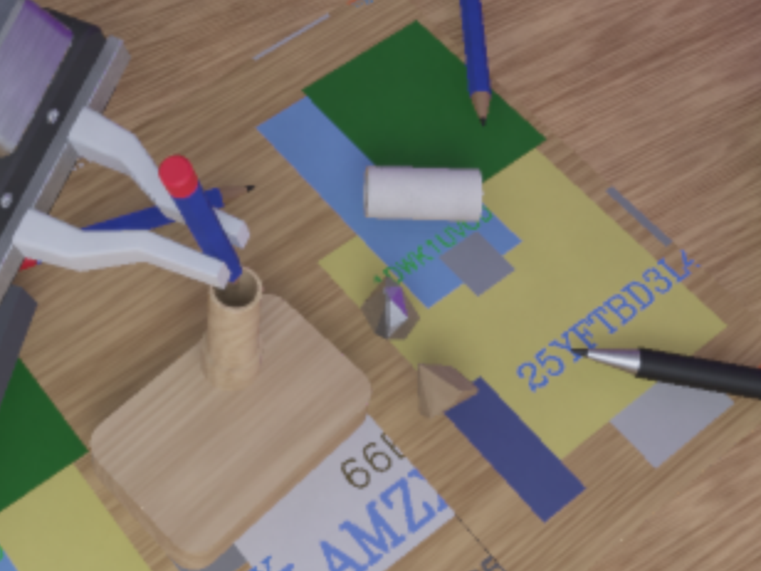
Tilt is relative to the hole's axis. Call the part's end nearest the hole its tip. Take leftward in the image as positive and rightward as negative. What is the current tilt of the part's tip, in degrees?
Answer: -11°

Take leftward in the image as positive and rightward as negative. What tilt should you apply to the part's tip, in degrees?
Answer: 11°

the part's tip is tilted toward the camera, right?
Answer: no

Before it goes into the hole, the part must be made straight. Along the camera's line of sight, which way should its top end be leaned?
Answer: Away from the camera

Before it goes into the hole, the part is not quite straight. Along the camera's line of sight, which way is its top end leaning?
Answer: Toward the camera
